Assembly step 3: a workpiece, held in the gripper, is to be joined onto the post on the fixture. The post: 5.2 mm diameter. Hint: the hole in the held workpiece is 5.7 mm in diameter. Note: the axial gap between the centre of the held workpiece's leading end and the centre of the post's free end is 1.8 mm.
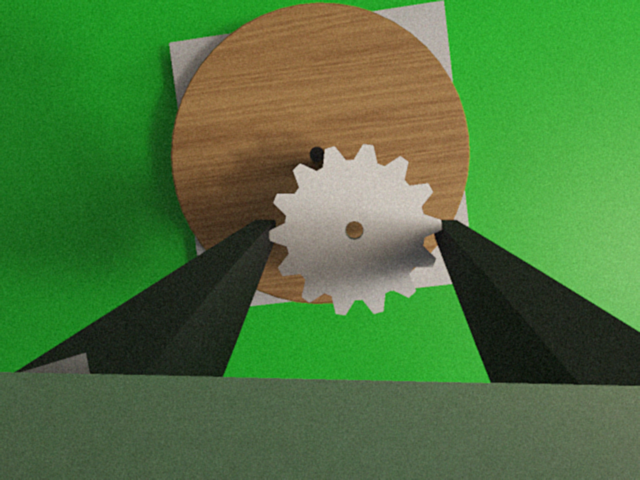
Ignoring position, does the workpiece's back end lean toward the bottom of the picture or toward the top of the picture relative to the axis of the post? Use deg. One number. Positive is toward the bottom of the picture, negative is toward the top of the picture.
-0.3
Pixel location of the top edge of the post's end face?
[317, 146]
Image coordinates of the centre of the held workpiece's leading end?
[354, 229]
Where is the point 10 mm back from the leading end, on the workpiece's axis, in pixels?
[354, 230]
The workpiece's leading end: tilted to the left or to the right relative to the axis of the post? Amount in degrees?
0.2 degrees right
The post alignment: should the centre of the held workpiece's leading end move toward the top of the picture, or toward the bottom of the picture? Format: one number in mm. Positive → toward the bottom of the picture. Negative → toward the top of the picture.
-25
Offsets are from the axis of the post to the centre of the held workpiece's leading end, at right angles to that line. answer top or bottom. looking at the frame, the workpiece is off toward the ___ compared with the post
bottom
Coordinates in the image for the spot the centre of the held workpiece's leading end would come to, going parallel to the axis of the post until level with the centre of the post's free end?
[354, 229]
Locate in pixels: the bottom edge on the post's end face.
[317, 161]
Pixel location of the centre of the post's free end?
[317, 154]
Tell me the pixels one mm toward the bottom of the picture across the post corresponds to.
3.0
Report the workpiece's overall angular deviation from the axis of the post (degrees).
0.3
